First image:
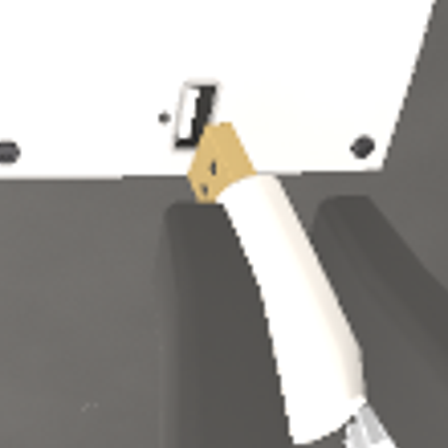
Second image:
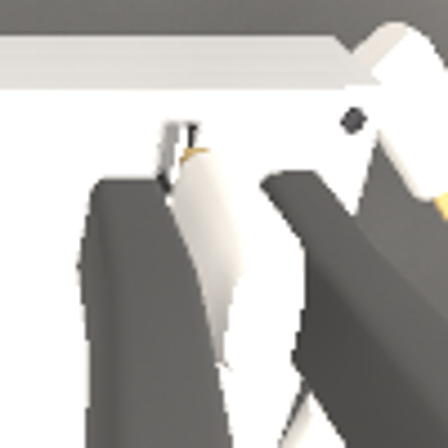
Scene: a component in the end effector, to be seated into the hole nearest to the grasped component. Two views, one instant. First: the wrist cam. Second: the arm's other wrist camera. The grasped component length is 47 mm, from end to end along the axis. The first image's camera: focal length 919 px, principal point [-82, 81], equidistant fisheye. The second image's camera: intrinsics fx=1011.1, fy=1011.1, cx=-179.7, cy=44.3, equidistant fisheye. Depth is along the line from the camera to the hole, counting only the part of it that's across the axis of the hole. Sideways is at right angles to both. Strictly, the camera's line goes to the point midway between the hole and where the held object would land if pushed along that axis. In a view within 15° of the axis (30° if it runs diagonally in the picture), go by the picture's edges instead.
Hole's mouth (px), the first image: [195, 117]
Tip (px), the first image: [208, 148]
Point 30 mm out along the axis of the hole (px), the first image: [246, 245]
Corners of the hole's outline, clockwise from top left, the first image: [186, 84], [217, 84], [203, 148], [174, 148]
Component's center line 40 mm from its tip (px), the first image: [311, 377]
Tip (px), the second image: [191, 185]
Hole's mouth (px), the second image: [175, 159]
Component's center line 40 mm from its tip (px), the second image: [251, 294]
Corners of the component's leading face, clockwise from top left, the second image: [181, 146], [210, 147], [201, 224], [172, 223]
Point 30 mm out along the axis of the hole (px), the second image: [242, 273]
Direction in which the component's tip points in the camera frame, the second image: [0.18, -0.17, 0.97]
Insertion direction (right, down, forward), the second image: [0.00, -0.40, 0.92]
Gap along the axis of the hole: 8.0 mm
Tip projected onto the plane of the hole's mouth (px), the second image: [175, 158]
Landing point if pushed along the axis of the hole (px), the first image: [195, 117]

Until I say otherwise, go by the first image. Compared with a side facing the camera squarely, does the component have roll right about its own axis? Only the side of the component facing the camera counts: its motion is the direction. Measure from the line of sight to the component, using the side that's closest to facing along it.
Yes

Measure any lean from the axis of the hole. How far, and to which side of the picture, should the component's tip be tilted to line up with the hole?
2.7° to the right

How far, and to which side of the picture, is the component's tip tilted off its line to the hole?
2.7° to the left

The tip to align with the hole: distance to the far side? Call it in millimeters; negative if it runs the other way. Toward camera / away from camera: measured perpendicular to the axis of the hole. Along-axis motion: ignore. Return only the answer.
-0.1

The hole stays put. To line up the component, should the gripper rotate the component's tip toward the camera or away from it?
Rotate the tip 16.6° away from the camera.

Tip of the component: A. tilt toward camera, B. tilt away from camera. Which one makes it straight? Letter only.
B
